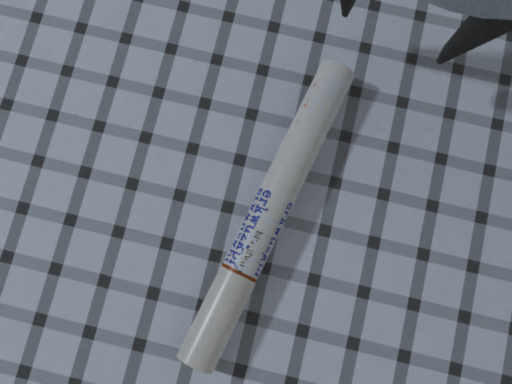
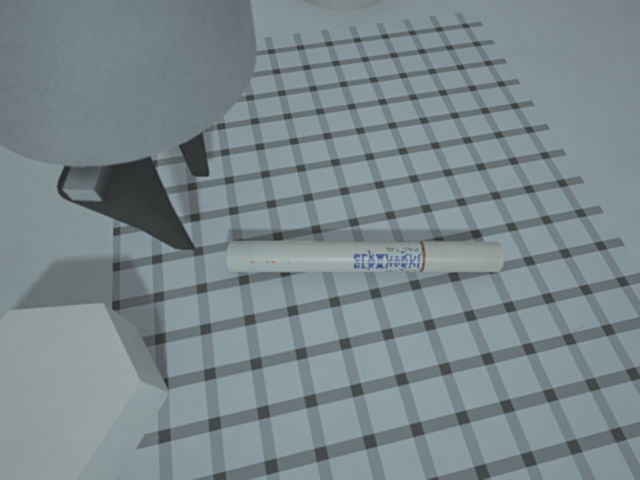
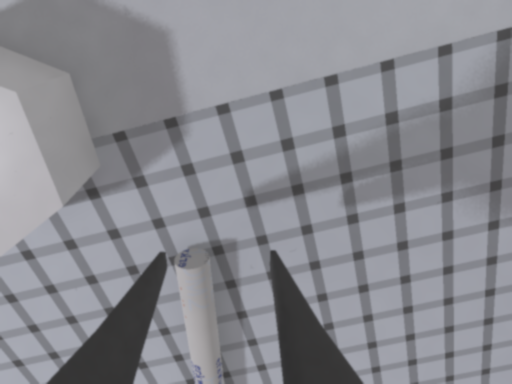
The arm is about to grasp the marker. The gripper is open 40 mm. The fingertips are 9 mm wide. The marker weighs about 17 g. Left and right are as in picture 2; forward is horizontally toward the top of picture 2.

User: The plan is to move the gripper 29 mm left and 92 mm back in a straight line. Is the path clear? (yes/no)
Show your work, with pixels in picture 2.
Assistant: Path of the gripper's tip: (193, 210) to (81, 413)
Height above the table: 30 mm to 30 mm
After 44 mm, a finger hits the hexagonal block at (119, 340).
Answer: no
